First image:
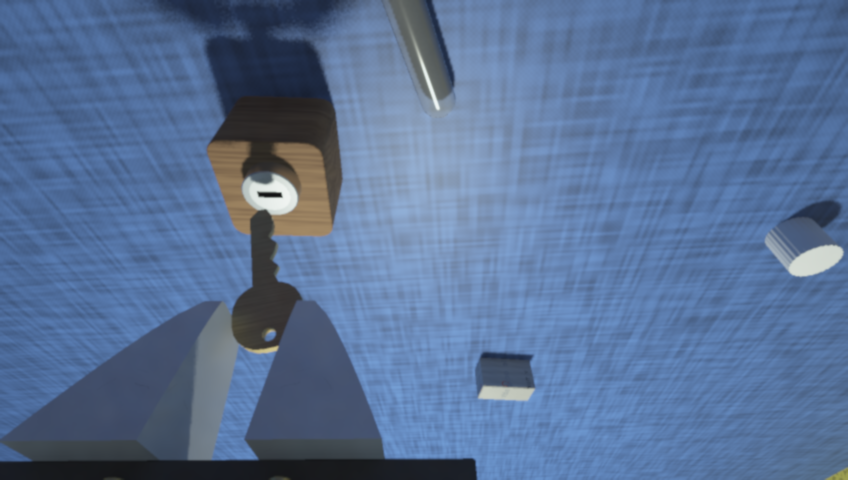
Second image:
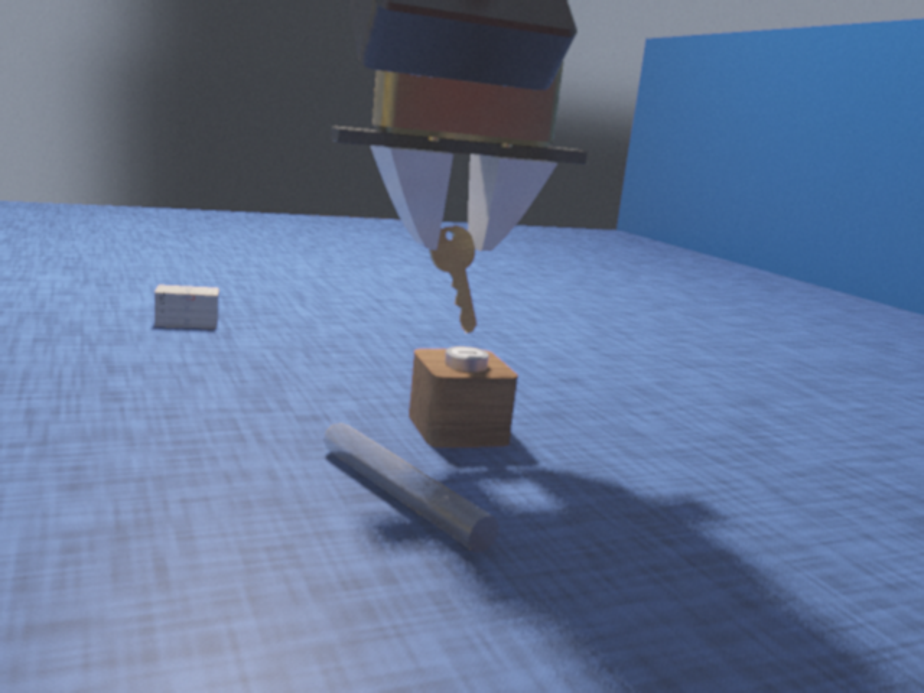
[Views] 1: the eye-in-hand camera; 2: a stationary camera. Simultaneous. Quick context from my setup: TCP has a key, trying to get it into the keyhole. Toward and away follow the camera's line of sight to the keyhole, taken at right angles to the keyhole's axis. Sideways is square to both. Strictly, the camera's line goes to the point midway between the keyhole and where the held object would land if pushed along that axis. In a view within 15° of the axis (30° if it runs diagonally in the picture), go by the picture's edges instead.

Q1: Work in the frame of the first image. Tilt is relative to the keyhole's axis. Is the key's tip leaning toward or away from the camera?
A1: It's leaning toward the camera.
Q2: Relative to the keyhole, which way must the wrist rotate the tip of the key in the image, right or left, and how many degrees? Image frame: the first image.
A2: Right, 19 degrees
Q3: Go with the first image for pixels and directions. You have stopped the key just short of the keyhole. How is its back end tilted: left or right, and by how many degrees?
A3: Right, 19°
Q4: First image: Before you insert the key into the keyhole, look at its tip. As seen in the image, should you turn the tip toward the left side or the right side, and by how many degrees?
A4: The right side, 19 degrees
